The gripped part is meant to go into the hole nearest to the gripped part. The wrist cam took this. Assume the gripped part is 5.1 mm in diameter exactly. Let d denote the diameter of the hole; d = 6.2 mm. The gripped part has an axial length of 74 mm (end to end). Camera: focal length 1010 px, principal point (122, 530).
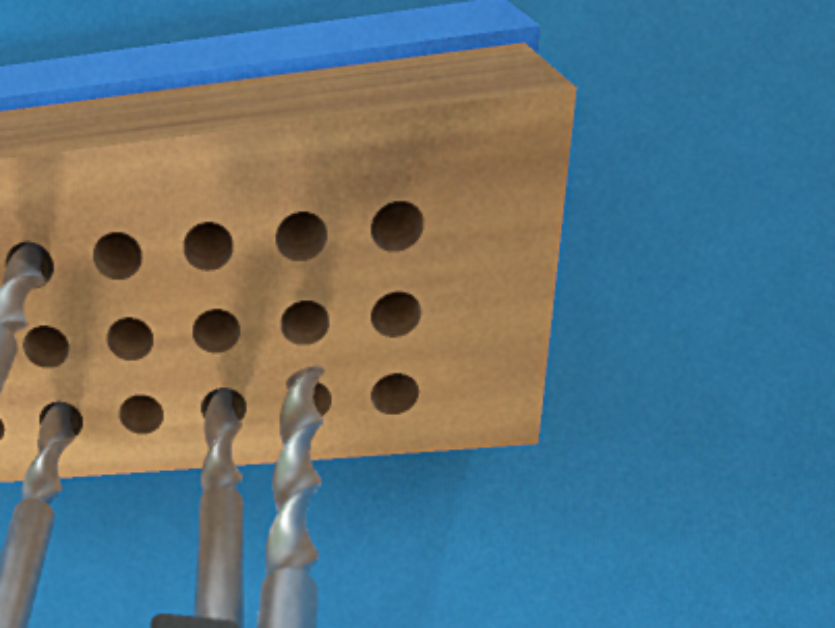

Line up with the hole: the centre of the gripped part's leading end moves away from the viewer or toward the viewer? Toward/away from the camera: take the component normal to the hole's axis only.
Toward
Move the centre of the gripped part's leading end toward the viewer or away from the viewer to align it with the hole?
Toward
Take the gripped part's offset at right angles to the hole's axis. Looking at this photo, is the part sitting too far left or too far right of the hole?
It's sitting too far left.
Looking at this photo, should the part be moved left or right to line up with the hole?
It should be moved right.
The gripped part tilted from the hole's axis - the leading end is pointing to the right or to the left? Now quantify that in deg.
Right, 5 degrees
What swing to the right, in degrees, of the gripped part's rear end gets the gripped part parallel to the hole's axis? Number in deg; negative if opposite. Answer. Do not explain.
5
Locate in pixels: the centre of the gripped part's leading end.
(304, 377)
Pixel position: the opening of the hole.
(304, 323)
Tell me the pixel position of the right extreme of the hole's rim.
(329, 319)
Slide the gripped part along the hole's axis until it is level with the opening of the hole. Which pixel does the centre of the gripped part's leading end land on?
(301, 346)
